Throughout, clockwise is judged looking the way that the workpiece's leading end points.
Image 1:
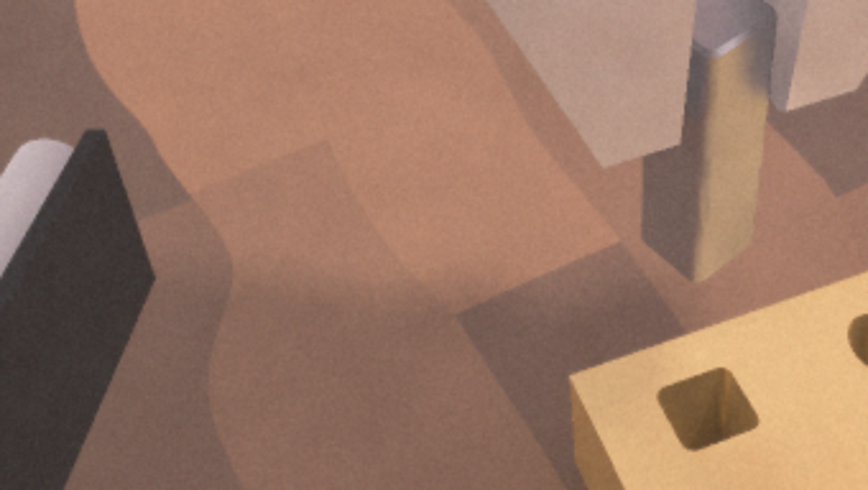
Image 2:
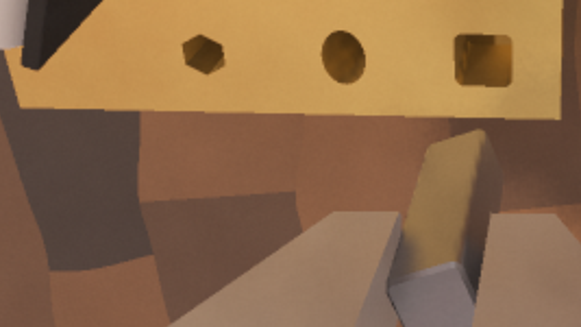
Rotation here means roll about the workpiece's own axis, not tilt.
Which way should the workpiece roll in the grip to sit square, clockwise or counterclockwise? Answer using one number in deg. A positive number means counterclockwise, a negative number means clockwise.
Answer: -20

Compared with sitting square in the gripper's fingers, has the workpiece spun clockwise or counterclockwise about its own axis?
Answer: counterclockwise
